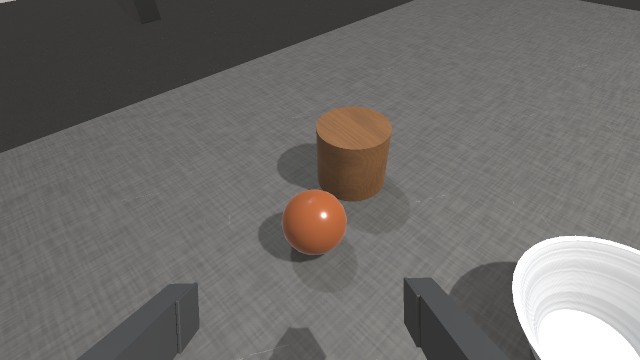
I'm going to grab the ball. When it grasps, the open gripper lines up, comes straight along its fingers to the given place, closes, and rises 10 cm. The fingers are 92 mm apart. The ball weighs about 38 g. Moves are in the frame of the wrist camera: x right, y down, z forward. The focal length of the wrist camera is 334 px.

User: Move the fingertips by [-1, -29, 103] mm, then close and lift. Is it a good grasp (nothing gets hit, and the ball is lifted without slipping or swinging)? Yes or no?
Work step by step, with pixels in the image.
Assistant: Open fingertips: [246, 215] and [367, 212]
Their height above the table: 30 mm
Way in: clear.
The fingers overlap it by 23 mm from their tips.
Width at the pads: 49 mm
Once gripped, the pads press on it about 10° from head-on.
Weight: about 38 g
Center of mass: [314, 221]
The pads can hold that.
Answer: Yes
